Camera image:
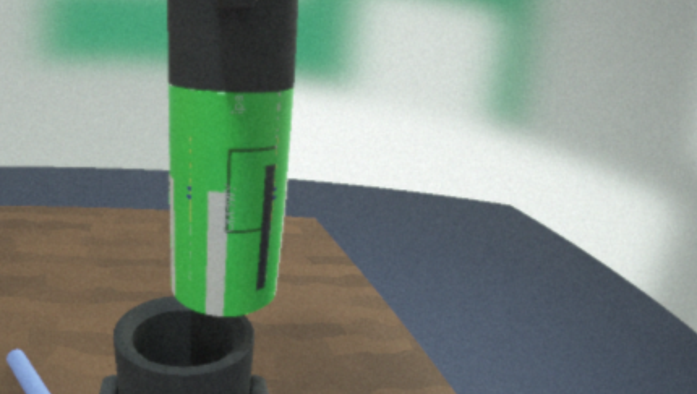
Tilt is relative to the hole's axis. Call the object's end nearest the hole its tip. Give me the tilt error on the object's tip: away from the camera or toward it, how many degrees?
Away from the camera, 4.4°
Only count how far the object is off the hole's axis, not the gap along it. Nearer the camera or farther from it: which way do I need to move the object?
Farther from it.
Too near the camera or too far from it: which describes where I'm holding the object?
Too near the camera.
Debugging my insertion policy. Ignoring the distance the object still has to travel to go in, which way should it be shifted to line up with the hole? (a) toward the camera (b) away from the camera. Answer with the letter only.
b
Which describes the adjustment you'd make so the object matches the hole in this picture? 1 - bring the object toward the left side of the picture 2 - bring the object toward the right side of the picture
1
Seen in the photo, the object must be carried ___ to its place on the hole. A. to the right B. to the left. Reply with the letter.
B
